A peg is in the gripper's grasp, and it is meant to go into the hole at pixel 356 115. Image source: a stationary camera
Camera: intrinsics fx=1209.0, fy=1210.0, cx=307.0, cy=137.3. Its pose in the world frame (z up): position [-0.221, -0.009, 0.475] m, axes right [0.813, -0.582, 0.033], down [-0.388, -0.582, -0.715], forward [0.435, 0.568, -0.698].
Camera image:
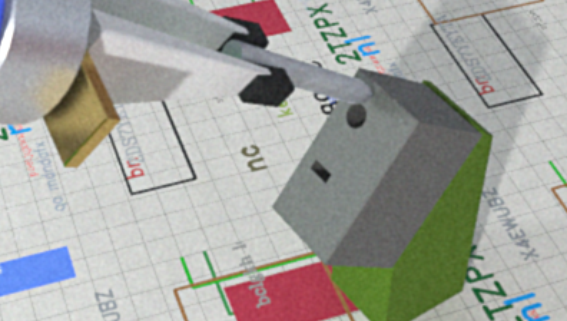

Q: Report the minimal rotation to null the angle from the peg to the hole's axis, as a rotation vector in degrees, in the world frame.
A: [1, -2, 2]
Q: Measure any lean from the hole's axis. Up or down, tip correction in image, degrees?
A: Up 2.6°
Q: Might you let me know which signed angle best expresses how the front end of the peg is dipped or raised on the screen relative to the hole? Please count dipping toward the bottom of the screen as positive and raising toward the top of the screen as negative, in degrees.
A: +2.6°
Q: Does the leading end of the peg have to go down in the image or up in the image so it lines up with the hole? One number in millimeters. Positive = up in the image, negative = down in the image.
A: -9.6
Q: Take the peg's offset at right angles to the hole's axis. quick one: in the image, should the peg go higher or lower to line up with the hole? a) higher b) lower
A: b
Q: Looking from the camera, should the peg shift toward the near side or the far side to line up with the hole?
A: Far side
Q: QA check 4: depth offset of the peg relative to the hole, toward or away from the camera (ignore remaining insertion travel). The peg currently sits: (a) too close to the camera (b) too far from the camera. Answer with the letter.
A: a
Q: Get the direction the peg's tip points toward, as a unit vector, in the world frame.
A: [0.79, -0.03, -0.62]
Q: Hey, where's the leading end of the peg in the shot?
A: (365, 94)
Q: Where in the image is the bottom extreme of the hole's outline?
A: (353, 128)
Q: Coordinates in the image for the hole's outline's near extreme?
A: (366, 118)
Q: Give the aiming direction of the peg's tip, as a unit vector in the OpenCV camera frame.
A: [0.64, 0.15, 0.75]
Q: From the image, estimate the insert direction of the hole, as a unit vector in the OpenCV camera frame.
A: [0.64, 0.11, 0.76]
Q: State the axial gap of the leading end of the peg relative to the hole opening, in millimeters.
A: 5.5
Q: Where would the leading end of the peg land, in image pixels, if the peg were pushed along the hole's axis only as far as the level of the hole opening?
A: (373, 96)
